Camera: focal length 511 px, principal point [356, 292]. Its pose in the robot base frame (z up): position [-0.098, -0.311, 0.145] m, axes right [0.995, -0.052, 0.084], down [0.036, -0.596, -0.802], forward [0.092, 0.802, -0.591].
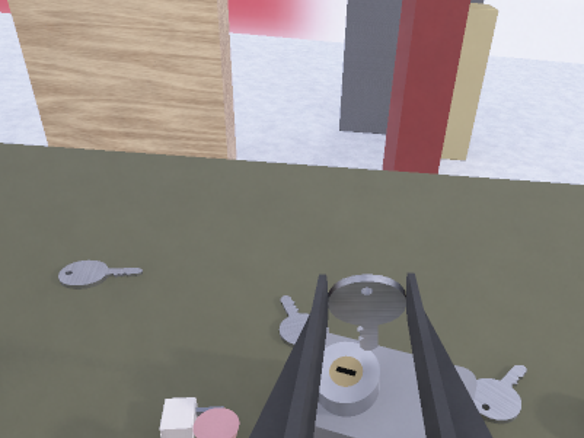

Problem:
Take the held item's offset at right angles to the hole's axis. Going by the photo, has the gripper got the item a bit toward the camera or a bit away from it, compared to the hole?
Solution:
A bit away from the camera, 6.0 mm.
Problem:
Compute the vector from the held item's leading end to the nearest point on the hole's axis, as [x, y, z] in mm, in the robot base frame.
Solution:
[-8.8, -5.4, -2.8]
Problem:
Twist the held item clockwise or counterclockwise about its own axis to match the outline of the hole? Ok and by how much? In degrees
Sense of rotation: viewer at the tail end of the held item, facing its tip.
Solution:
clockwise, 16.3°
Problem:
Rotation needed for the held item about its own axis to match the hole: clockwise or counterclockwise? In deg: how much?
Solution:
clockwise, 16.3°
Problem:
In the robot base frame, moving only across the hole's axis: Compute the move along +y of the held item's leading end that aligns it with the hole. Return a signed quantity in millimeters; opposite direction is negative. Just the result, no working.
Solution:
-5.4
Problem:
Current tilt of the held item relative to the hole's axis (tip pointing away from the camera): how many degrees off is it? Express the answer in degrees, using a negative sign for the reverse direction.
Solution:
-0.6
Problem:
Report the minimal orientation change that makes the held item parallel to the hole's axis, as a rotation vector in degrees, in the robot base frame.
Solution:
[1, 1, 0]
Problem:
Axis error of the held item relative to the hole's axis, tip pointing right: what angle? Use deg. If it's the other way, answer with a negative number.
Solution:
0.7
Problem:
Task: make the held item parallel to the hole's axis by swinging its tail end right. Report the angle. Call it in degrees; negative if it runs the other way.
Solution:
0.7
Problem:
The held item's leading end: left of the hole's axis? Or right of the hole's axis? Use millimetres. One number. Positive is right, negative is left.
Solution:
8.9
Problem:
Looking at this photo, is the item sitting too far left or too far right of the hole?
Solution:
It's sitting too far right.
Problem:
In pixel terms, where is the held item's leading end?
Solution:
[368, 348]
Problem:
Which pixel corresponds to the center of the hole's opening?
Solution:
[346, 371]
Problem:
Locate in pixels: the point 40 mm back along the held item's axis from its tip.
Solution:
[366, 289]
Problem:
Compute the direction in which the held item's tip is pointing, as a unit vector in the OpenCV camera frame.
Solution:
[0.03, 0.58, 0.81]
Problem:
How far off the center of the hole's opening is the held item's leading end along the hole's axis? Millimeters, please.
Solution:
6.9 mm
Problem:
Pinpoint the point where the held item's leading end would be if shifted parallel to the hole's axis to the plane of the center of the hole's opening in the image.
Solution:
[367, 357]
